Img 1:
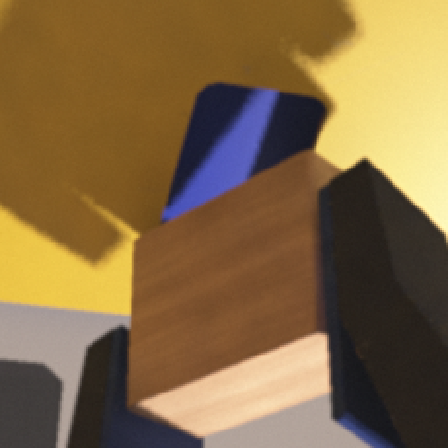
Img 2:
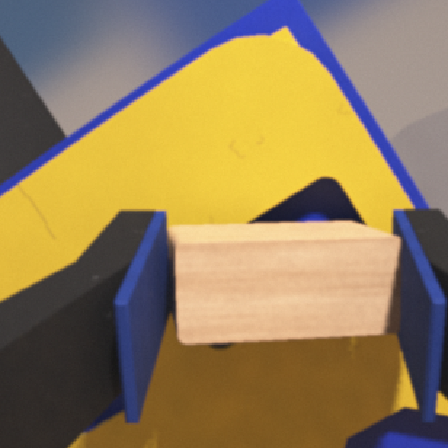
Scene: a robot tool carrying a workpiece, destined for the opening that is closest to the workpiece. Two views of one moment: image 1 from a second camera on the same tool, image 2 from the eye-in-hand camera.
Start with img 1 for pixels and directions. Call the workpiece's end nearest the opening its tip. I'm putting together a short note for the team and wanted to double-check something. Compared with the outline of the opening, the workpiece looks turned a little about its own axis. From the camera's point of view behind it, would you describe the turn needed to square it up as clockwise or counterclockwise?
Counterclockwise

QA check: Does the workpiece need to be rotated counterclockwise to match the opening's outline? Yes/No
Yes

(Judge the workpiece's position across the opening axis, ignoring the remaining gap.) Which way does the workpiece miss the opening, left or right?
right

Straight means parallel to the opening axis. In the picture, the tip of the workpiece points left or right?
right

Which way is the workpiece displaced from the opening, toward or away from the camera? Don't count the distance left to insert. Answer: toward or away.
away

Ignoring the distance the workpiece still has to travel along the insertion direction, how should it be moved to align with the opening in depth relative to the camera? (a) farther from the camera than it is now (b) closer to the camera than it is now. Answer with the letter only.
b

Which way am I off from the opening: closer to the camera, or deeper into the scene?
Deeper into the scene.

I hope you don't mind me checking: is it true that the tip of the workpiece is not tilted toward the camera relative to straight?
No

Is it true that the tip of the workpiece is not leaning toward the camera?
No

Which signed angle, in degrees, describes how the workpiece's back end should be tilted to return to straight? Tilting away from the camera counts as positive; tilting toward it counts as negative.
-14°
